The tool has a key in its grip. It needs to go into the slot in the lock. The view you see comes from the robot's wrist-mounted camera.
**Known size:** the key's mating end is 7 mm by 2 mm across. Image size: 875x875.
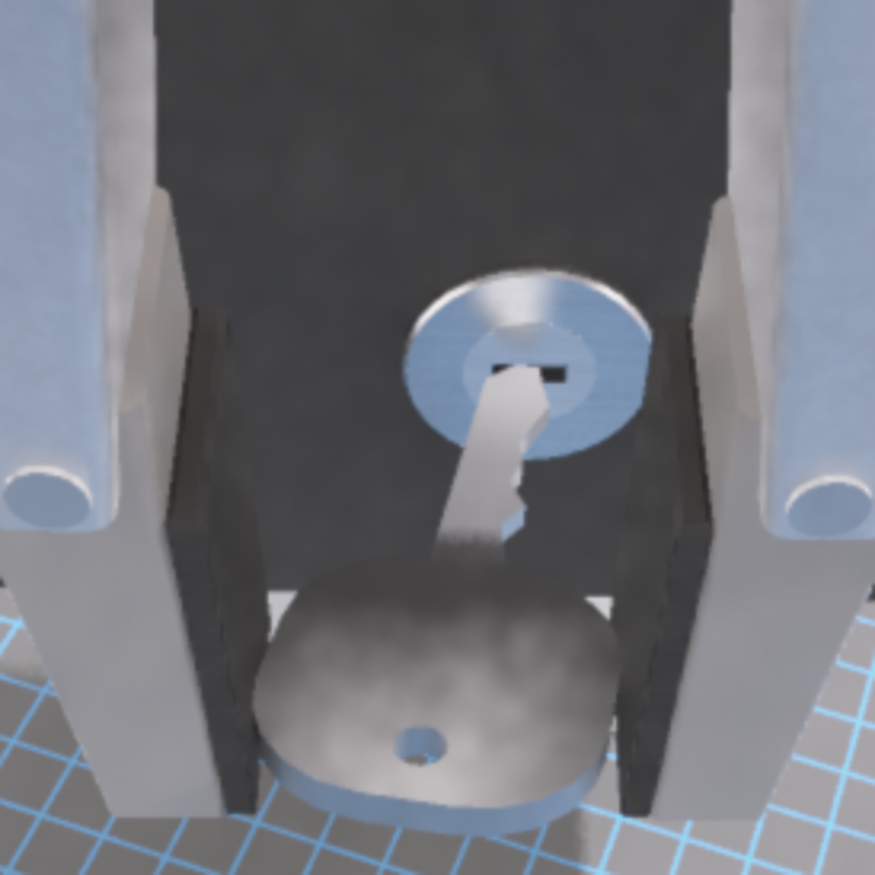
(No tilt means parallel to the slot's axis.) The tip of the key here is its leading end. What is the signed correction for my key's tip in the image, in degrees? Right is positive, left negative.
-10°
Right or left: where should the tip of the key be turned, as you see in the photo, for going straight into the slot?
left
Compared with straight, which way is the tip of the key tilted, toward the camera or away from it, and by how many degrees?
Away from the camera, 13°
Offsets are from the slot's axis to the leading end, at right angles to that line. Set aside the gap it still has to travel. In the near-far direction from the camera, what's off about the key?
It's too near the camera.
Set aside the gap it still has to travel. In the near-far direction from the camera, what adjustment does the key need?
Move it farther from the camera.
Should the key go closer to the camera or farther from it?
Farther
